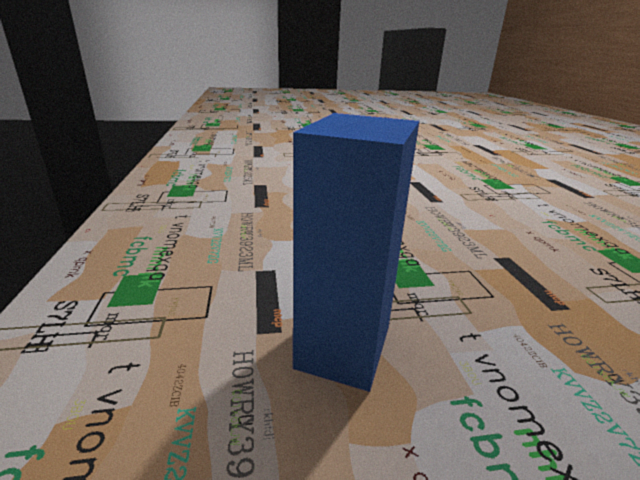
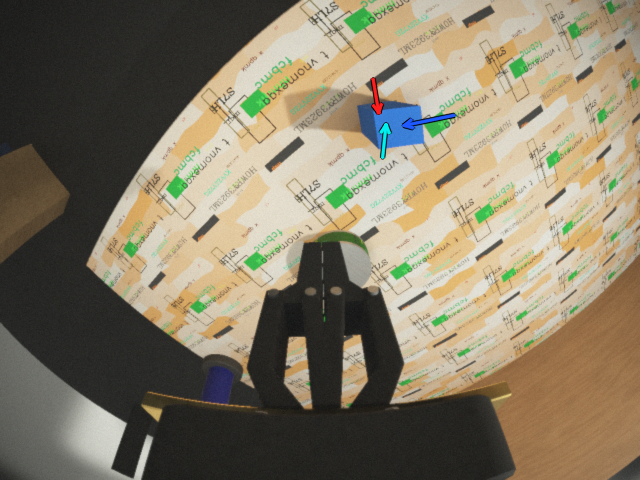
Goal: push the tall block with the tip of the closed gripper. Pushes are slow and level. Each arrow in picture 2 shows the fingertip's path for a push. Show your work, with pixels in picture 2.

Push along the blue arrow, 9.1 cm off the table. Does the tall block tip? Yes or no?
Center of mass: (386, 121)
Path: (454, 115) to (404, 125)
The push is 9.1 cm up, and the edge of the base is 2.1 cm past the center of mass.
Tipping takes table friction over about 0.2, and most tables have more.
Answer: Yes
